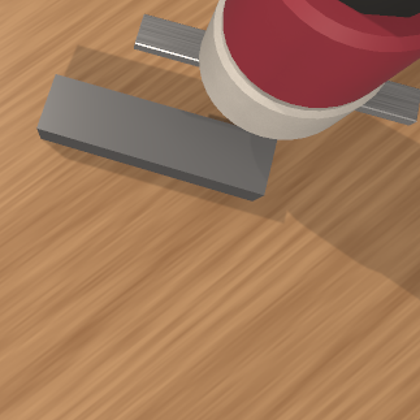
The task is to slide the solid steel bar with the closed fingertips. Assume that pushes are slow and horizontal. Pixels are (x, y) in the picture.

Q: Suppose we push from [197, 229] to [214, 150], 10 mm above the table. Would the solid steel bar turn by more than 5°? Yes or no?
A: Yes
